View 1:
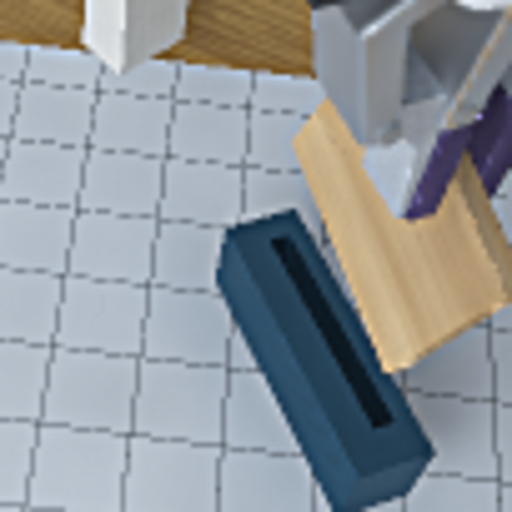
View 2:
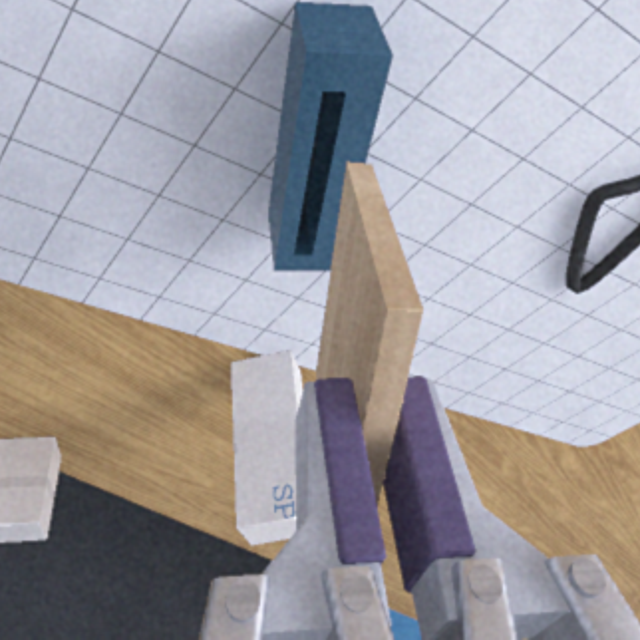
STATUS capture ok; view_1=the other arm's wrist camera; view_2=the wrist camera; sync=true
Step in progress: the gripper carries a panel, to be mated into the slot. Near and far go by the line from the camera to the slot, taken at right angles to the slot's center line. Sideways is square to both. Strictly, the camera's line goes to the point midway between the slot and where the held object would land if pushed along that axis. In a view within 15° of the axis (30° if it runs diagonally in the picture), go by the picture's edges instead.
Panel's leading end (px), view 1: (347, 253)
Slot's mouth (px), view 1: (329, 326)
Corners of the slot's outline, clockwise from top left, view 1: (269, 240), (289, 234), (395, 422), (373, 429)
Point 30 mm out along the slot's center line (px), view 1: (356, 259)
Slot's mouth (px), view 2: (316, 182)
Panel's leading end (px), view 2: (341, 275)
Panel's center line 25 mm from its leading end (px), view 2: (354, 347)
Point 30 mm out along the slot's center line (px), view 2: (333, 267)
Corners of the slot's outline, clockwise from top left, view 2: (322, 91), (346, 92), (312, 255), (293, 255)
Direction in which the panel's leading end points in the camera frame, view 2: [-0.01, -0.43, 0.90]
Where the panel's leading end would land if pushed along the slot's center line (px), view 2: (323, 186)
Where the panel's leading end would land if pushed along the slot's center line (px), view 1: (320, 324)
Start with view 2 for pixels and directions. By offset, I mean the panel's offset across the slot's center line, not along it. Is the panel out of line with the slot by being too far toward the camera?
No
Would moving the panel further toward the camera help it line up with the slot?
Yes
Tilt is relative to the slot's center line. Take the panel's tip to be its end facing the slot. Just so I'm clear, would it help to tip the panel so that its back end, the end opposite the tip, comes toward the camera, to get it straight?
No
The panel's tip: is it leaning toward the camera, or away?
away
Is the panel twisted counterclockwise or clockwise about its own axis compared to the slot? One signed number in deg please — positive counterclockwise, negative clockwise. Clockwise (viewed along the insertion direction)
0
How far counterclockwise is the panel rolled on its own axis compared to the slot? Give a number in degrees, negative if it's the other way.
0
